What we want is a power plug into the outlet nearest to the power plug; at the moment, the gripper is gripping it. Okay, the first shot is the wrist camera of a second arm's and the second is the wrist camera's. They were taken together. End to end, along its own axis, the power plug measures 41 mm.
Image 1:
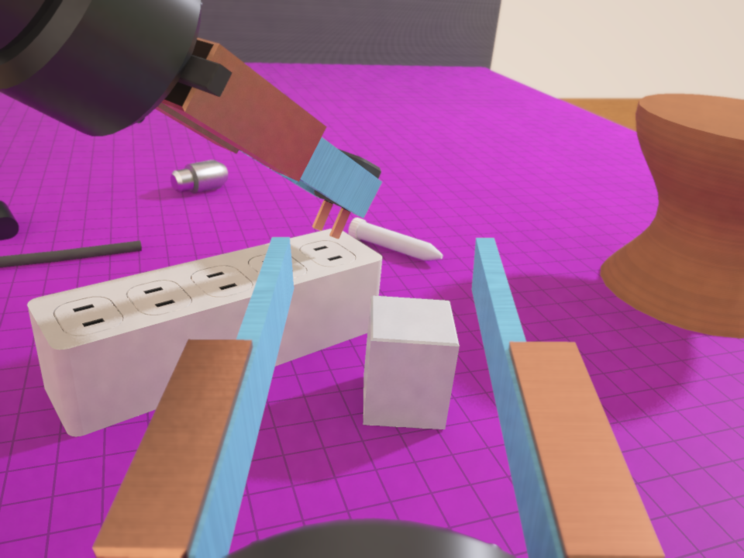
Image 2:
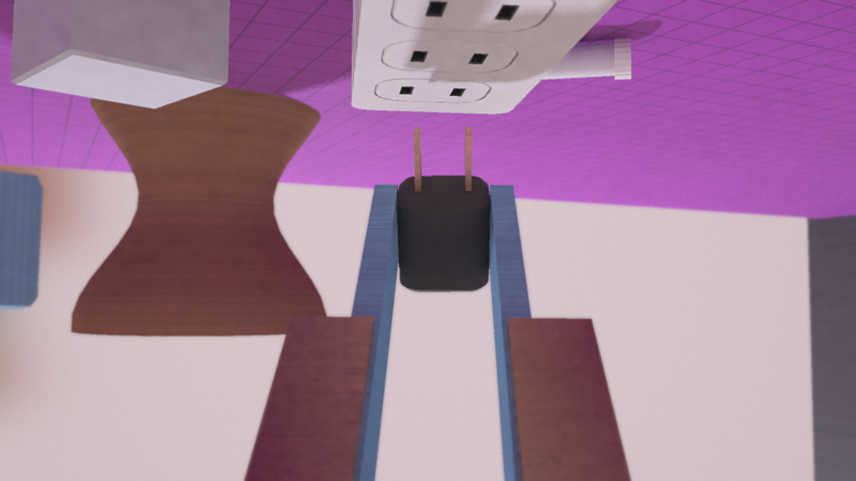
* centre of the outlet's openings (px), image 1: (327, 253)
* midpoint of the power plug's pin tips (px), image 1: (325, 233)
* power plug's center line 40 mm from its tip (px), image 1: (357, 159)
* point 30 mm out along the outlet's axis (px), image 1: (330, 197)
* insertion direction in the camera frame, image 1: [-0.08, 0.88, 0.47]
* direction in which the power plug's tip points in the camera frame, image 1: [-0.40, 0.91, 0.08]
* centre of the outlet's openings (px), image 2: (432, 91)
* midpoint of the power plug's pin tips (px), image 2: (442, 130)
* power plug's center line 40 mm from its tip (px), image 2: (444, 273)
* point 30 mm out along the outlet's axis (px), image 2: (431, 211)
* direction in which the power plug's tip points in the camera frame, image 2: [-0.02, -0.90, -0.43]
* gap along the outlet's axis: 10 mm
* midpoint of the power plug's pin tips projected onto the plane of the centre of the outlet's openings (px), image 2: (442, 91)
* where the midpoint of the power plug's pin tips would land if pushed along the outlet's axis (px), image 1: (324, 251)
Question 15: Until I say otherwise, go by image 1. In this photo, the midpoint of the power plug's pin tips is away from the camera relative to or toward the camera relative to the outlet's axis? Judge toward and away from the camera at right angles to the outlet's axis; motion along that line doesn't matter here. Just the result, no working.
away
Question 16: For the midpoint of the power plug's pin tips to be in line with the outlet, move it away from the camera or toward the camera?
toward
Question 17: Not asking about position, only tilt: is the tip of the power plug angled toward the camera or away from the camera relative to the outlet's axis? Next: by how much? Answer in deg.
toward, 22 deg
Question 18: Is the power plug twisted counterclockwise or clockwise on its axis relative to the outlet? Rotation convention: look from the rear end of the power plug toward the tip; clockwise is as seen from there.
counterclockwise
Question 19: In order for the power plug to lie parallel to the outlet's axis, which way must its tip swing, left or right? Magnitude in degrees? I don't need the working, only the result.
right, 21 deg
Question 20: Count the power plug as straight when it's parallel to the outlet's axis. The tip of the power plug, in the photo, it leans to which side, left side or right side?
left
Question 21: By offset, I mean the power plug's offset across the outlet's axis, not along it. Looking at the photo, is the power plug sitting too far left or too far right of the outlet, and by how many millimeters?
Too far left, 2 mm
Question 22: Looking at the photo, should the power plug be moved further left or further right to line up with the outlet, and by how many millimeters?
Further right, 2 mm
